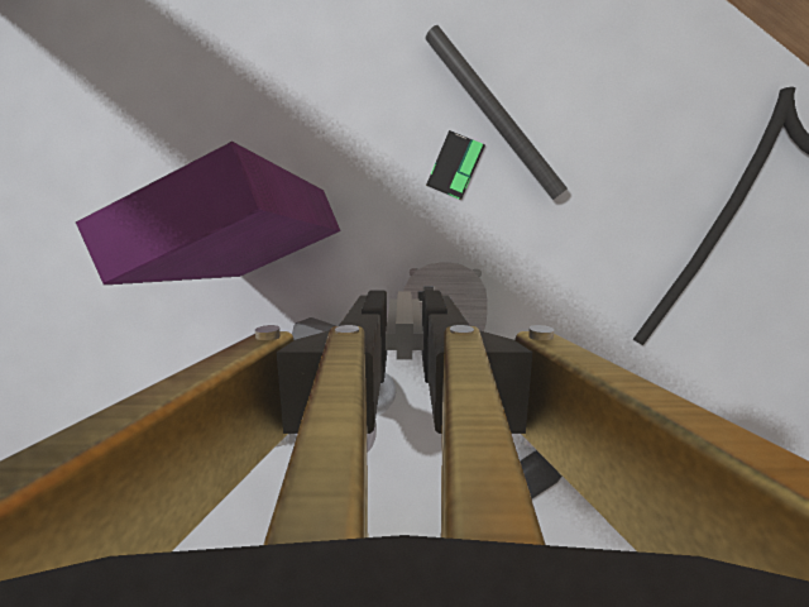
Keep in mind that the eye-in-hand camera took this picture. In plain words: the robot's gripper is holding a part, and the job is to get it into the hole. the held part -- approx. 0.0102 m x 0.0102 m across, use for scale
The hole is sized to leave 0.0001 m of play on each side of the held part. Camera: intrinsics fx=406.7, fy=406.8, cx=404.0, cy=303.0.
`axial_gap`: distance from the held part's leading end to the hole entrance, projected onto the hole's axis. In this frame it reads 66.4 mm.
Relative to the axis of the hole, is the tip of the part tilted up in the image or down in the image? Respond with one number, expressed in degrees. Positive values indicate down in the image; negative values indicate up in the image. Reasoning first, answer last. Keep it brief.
Tip at (404, 305)
30 mm back along its center line: (404, 332)
If it were straight, that would be at (390, 316)
The difference has a component of 16.2 px down in the image
At about 3.44 px/mm, that's 16.2 / 3.44 = 4.7 mm
Its rear end leans asin(4.7 / 30) = 9° that way, so its tip points up in the image
=> -9
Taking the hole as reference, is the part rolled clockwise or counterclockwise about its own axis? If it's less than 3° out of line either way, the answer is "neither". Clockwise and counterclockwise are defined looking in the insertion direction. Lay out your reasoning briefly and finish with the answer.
Across its tip, its midline runs from (390, 305) to (418, 305)
Matched to the hole, that would run from (390, 305) to (418, 305)
So it's rolled about 0°
=> neither
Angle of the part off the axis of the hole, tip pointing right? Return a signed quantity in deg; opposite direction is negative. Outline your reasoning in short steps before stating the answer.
Tip at (404, 305)
30 mm back along its center line: (404, 332)
If it were straight, that would be at (390, 316)
The difference has a component of 13.4 px right
At about 3.43 px/mm, that's 13.4 / 3.43 = 3.9 mm
Its rear end leans asin(3.9 / 30) = 7° that way, so its tip points left
=> -7
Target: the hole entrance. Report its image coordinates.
(428, 296)
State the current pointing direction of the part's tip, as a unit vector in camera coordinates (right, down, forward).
[0.00, -0.26, 0.97]
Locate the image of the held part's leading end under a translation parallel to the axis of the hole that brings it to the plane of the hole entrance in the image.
(421, 292)
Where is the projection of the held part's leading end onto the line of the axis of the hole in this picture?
(414, 312)
